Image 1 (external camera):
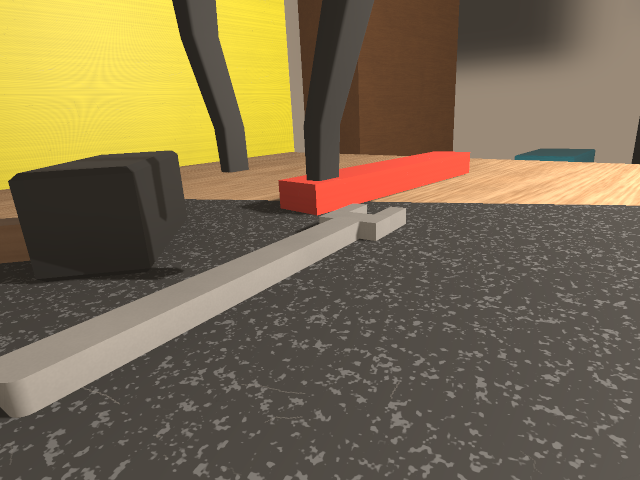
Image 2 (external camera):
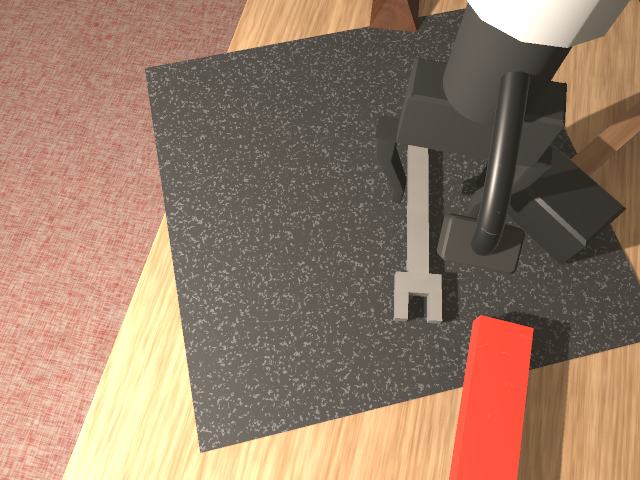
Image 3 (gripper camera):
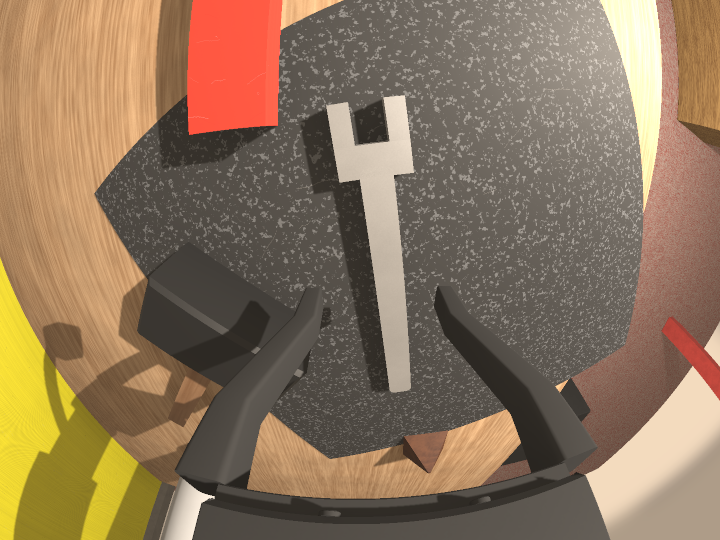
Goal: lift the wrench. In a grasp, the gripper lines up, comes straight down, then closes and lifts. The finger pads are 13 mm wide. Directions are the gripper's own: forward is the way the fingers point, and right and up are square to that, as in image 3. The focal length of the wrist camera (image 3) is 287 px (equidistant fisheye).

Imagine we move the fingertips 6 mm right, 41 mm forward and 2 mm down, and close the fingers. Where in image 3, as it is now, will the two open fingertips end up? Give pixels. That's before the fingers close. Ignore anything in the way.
[339, 264] and [429, 263]

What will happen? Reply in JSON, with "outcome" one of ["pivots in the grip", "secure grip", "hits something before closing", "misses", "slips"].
{"outcome": "secure grip"}

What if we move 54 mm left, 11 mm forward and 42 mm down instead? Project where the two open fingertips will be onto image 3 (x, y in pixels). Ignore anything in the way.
[247, 342] and [335, 344]

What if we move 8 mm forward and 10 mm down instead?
[325, 305] and [429, 303]
